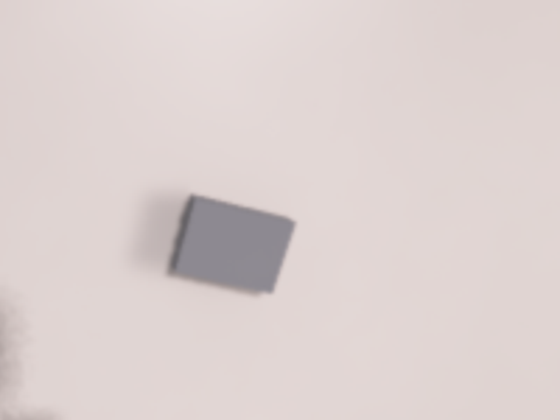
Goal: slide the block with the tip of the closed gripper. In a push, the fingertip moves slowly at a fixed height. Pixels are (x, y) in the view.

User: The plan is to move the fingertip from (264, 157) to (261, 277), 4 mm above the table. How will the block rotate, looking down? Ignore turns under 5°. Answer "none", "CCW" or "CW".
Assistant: CW

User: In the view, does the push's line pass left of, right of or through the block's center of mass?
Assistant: Right of it

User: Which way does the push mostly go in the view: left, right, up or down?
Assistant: down
